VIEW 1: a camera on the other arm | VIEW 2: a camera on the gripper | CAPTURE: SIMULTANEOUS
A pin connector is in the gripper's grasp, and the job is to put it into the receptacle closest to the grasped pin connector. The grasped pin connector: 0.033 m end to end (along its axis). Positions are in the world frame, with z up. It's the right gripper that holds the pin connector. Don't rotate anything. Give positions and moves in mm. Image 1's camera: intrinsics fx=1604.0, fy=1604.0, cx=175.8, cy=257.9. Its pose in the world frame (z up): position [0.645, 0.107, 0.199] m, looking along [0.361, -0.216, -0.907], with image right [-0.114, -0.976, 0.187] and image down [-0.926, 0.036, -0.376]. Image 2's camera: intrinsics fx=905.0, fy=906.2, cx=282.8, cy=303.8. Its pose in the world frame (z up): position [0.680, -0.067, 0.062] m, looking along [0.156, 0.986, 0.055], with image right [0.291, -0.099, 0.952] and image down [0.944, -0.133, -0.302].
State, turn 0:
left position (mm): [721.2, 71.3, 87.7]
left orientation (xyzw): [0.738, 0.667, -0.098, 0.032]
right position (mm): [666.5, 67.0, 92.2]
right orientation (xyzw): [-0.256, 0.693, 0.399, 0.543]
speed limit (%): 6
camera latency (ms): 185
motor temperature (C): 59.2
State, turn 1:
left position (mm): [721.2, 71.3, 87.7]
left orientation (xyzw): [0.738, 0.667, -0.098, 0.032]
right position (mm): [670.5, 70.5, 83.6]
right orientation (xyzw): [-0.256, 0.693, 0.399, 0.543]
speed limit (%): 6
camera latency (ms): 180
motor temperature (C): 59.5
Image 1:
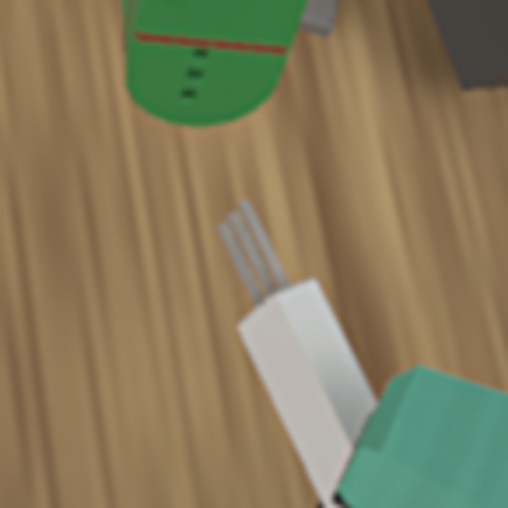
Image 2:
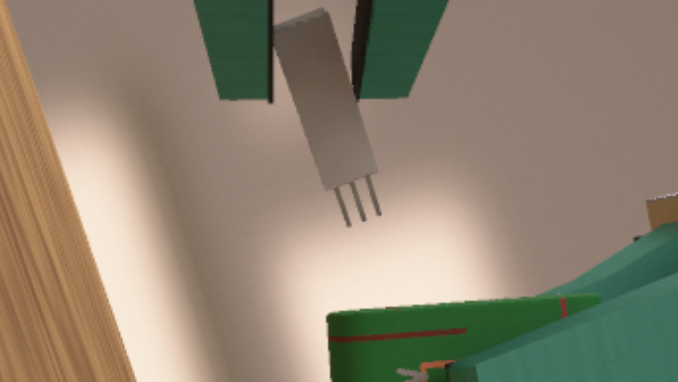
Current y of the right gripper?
70.5 mm
